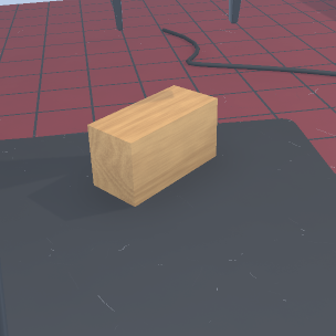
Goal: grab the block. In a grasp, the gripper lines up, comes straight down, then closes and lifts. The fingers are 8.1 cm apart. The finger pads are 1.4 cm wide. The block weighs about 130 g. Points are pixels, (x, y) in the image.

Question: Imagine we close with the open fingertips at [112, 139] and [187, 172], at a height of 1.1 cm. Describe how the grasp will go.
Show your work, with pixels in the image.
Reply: Way in: clear.
The fingers overlap it by 4.0 cm from their tips.
Width at the pads: 4.3 cm
Once gripped, the pads press on it head-on.
Weight: about 130 g
Center of mass: [156, 141], 0.2 cm horizontally from the middle of where it's gripped
The pads can hold that.
Answer: It's held firmly, and lifts cleanly.
